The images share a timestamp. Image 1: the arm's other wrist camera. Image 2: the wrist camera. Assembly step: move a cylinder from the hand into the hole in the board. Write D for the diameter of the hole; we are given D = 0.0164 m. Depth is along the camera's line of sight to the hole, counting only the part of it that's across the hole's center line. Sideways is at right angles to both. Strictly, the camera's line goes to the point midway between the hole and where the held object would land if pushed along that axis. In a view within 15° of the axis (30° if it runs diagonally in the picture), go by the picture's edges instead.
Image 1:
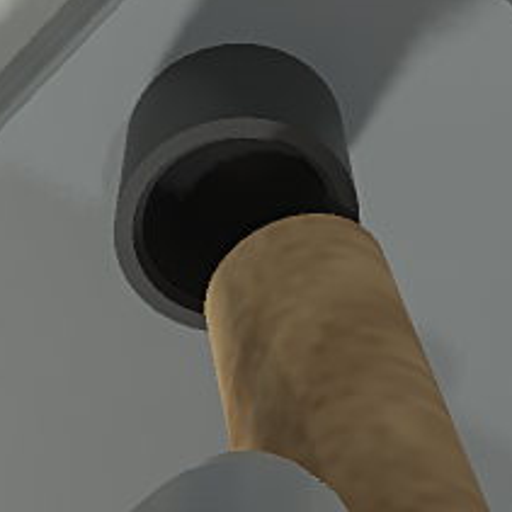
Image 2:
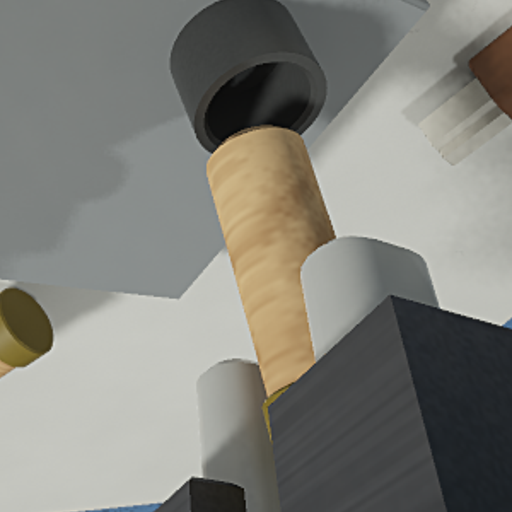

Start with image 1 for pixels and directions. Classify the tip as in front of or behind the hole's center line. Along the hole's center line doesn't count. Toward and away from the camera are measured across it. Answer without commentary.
behind
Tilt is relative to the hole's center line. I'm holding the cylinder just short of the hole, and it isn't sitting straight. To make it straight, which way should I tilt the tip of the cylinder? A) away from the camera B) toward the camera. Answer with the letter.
A
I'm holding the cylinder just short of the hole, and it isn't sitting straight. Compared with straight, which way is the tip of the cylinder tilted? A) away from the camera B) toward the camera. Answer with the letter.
B
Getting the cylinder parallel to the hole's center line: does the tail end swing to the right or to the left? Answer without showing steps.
left
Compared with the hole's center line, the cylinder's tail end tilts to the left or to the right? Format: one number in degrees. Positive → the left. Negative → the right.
-8.4
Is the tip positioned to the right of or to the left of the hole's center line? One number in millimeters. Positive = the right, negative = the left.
4.4
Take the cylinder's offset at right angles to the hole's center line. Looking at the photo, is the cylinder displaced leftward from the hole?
No
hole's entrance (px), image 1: (238, 228)
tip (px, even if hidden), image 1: (293, 275)
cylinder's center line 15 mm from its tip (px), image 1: (337, 421)
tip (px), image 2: (252, 148)
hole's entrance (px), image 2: (260, 109)
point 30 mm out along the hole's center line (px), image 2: (335, 266)
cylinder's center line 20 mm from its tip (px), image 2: (287, 263)
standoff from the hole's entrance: 2.8 mm
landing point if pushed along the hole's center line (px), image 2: (246, 136)
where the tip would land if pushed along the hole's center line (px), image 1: (291, 254)
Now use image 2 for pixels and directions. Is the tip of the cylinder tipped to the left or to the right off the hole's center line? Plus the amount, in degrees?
6.4 degrees right
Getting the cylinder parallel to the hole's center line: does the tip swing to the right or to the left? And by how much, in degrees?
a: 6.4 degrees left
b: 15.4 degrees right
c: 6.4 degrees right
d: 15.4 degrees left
a
